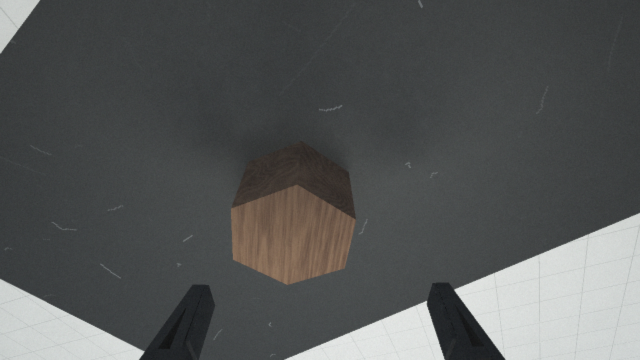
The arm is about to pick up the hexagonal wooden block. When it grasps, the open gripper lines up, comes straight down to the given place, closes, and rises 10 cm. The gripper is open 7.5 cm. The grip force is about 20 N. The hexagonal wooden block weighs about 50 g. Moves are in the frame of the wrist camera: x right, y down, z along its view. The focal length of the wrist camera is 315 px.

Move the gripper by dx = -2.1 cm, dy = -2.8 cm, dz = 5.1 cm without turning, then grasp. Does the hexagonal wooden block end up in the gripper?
Yes
